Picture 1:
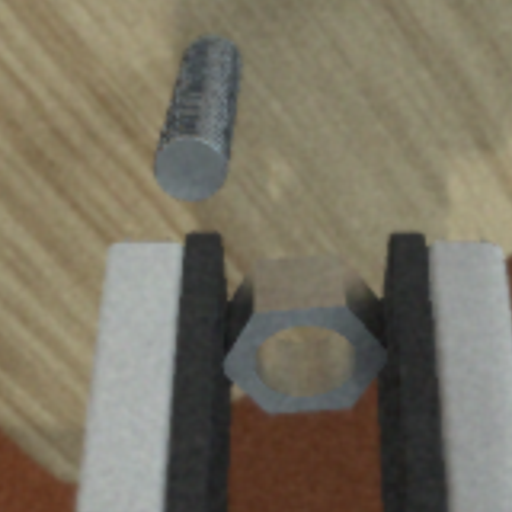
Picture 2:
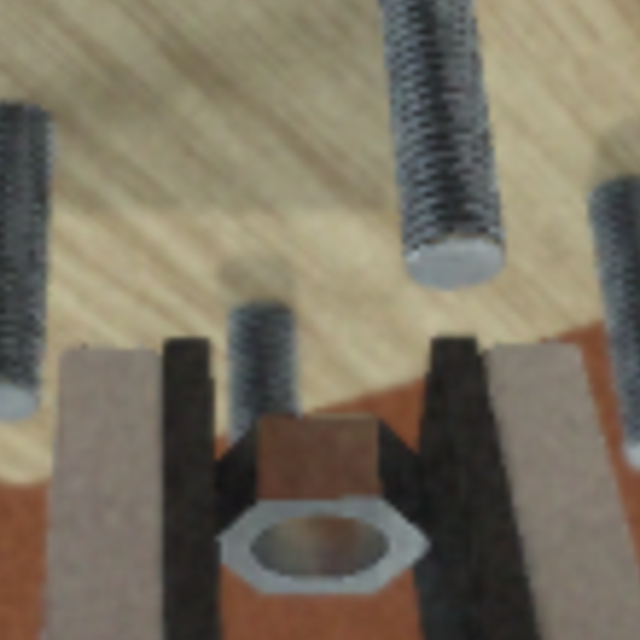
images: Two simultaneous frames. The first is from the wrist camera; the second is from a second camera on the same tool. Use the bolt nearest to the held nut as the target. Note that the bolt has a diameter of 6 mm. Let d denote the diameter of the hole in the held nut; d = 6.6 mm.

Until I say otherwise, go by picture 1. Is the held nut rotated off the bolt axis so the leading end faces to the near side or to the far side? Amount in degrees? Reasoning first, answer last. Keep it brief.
If it were straight, the held nut would be seen about 36° from end-on
It's seen about 44° from end-on
Its rear end leans 44 - 36 = 8° to the far side, so its leading end points to the near side
Answer: Near side, 8°
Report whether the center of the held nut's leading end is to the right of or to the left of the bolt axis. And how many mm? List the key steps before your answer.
Leading end at (302, 307), bolt at (189, 170)
Gap along the axis ≈ 13.6 mm
Pushed straight on, it lands at (302, 206)
Its miss has a component of 115.8 px right
Scale that way ≈ 12.9 px/mm
Offset = 115.8 / 12.9 = 9.0 mm
Answer: Right, 9.0 mm
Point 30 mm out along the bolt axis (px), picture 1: (139, 440)
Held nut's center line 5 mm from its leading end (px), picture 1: (305, 361)
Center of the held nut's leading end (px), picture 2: (318, 462)
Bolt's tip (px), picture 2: (456, 266)
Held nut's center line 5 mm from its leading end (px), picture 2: (319, 546)
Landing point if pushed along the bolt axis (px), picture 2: (306, 238)
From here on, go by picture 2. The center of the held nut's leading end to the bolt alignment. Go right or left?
Right
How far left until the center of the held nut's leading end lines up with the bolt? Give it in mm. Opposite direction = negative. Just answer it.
-8.1
